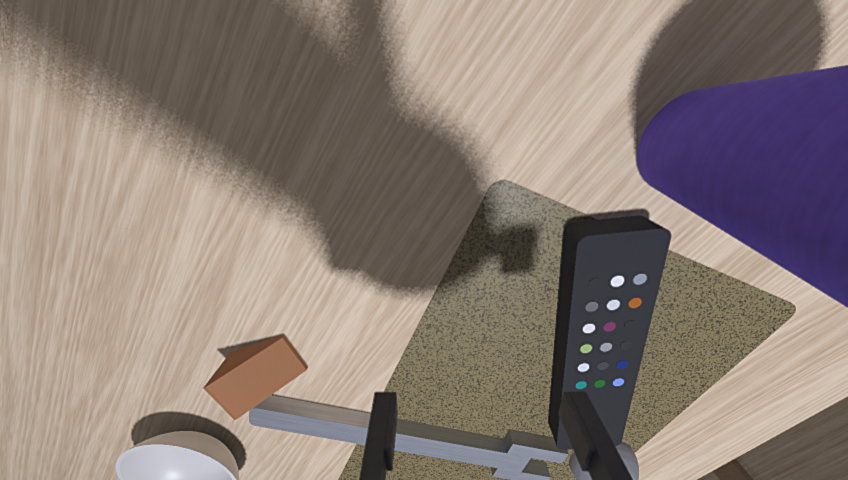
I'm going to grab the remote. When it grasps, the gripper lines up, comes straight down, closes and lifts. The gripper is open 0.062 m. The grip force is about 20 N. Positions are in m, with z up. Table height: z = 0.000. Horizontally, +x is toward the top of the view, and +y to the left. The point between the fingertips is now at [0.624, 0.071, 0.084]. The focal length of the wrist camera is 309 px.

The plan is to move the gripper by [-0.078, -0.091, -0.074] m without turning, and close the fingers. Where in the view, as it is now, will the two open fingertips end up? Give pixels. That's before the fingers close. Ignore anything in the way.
[540, 383] and [628, 383]

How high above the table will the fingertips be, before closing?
0.010 m

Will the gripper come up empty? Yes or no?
No
